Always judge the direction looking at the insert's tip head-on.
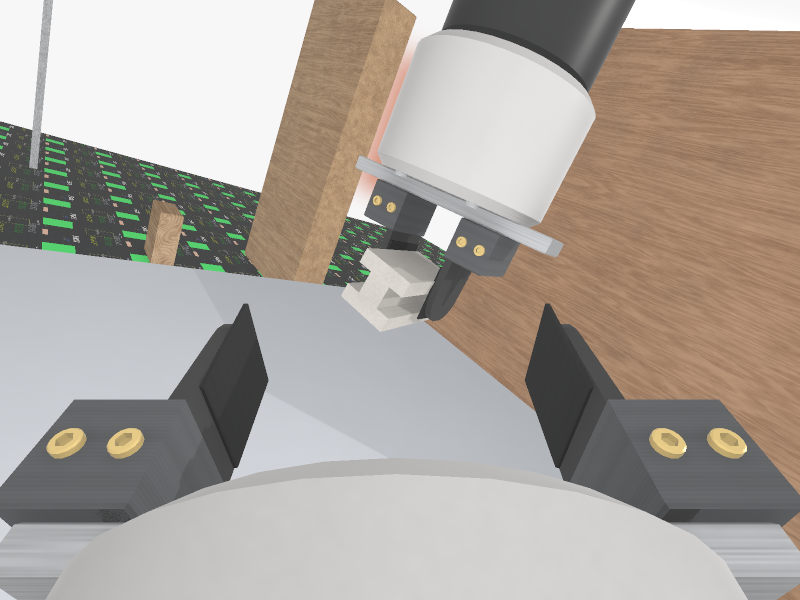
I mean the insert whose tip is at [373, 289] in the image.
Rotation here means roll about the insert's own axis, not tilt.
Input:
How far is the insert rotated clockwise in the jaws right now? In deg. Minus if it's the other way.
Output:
9
